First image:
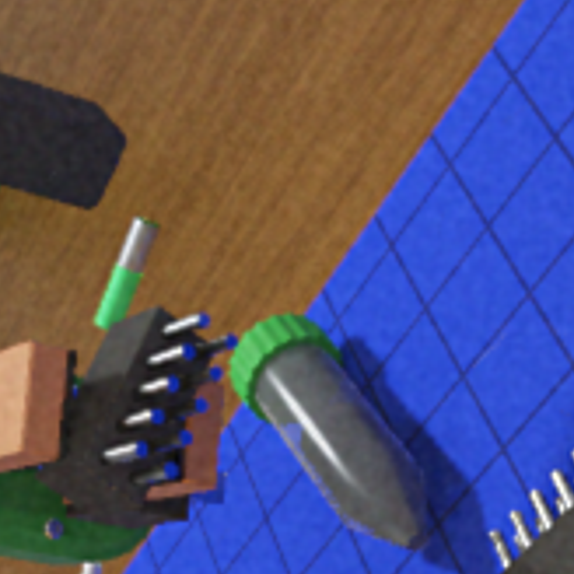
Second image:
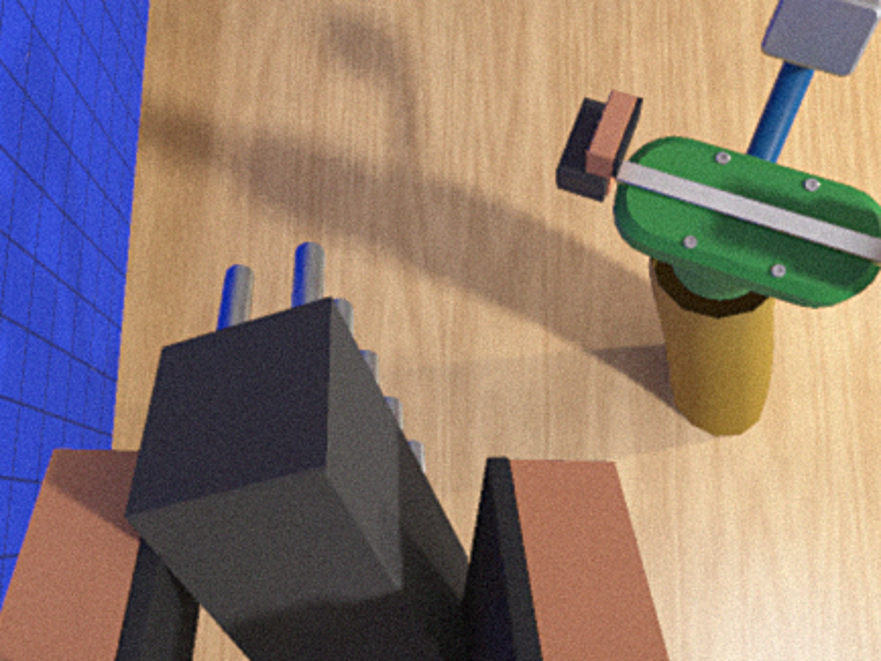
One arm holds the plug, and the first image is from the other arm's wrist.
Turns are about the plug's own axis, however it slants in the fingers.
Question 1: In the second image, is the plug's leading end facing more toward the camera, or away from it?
away
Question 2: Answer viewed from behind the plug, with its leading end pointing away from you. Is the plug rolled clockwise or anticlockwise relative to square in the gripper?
anticlockwise
